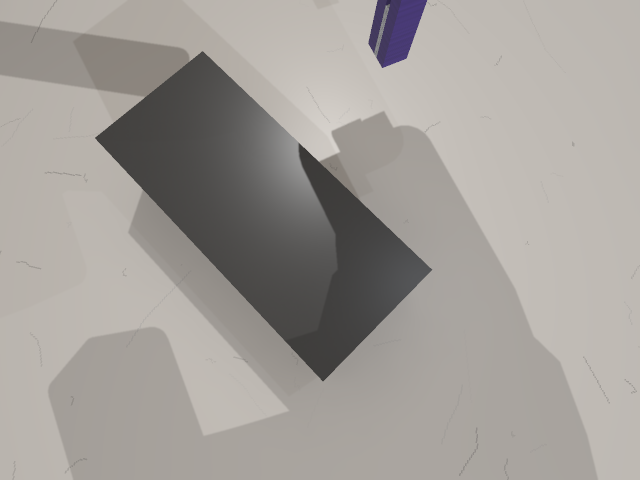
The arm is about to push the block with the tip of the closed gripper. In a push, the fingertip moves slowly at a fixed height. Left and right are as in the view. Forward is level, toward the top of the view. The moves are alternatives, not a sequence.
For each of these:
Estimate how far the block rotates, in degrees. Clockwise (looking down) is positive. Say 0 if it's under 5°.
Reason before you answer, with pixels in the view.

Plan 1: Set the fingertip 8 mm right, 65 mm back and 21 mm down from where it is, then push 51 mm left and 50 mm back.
Center of mass: (265, 220)
Path: (405, 221) to (279, 345)
Looking along the push, its line passes 38 mm left of the center of mass.
Pushing on the left turns it clockwise.
Answer: 46

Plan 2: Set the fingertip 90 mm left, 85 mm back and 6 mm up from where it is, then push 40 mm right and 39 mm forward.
Center of mass: (265, 220)
Path: (138, 253) to (257, 149)
Looking along the push, its line passes 17 mm left of the center of mass.
Pushing on the left turns it clockwise.
Answer: 38

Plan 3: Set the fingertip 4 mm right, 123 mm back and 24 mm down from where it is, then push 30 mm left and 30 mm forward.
Center of mass: (265, 220)
Path: (399, 364) to (323, 287)
Looking along the push, its line passes 1 mm left of the center of mass.
That leaves almost no lever to turn it.
Answer: 0
